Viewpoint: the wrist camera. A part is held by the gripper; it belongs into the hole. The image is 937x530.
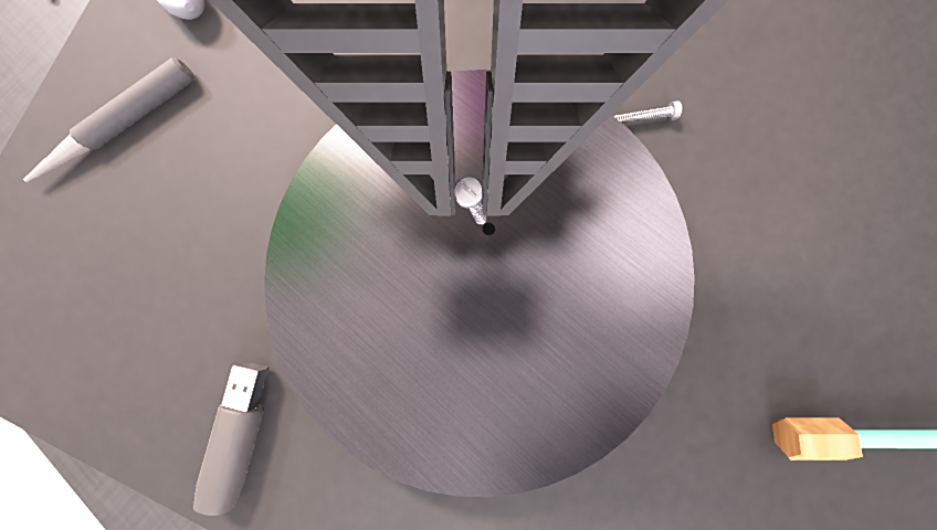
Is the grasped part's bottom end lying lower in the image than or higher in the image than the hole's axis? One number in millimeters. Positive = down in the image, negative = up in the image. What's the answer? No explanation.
0

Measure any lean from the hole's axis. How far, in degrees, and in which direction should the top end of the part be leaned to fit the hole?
4° to the right

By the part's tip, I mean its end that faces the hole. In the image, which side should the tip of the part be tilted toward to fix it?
Left

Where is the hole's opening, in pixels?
(488, 228)

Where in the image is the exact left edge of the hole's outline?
(482, 229)

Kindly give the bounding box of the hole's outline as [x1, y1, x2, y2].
[482, 222, 495, 235]

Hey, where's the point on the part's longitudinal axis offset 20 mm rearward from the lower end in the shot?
(470, 196)

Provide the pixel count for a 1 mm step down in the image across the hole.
3.5

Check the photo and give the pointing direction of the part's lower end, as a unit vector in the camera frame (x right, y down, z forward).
[0.14, 0.08, 0.99]

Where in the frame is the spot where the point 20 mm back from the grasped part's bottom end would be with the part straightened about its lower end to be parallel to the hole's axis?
(478, 191)

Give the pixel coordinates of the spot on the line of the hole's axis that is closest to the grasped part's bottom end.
(488, 220)

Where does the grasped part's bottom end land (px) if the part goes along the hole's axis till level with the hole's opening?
(481, 227)

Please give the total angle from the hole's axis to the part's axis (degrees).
5°
